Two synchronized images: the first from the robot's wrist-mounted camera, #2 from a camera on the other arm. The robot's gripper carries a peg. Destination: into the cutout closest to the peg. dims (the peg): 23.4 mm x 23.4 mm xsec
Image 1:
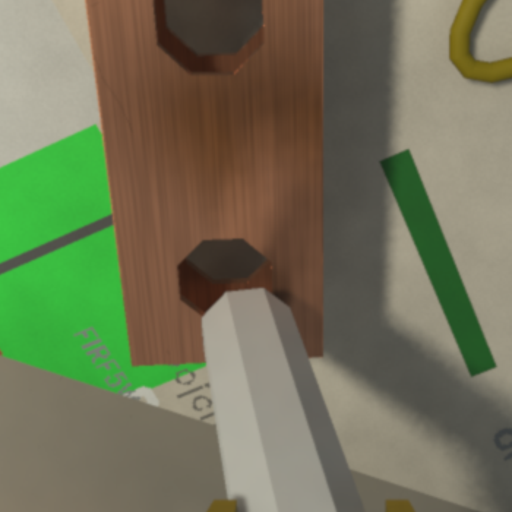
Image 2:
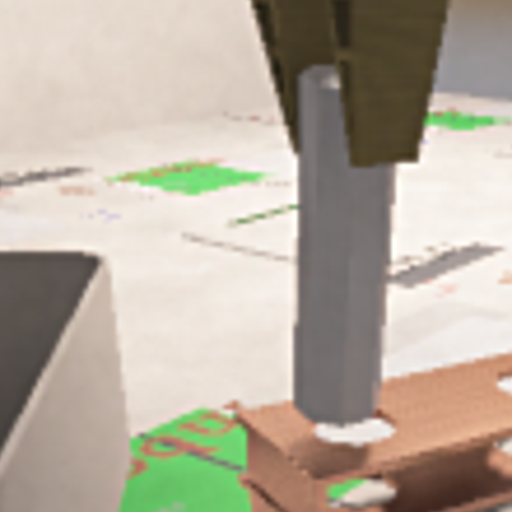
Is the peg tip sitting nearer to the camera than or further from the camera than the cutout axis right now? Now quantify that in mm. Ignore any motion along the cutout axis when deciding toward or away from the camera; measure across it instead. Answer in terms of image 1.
Further, 8.3 mm
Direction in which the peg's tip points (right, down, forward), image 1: [-0.23, -0.42, 0.88]
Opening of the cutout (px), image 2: (353, 425)
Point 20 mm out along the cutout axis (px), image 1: (222, 319)
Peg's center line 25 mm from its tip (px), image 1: (261, 383)
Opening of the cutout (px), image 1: (225, 281)
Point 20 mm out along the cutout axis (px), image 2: (352, 363)
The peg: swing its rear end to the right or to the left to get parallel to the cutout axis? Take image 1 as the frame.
Left
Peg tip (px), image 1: (246, 328)
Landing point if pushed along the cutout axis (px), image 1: (247, 308)
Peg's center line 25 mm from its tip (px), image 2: (340, 327)
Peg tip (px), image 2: (336, 405)
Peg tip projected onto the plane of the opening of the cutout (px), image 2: (336, 438)
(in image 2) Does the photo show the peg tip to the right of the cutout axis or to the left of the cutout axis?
Left
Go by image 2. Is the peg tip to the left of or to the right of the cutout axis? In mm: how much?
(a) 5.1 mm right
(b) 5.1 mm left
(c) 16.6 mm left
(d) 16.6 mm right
b
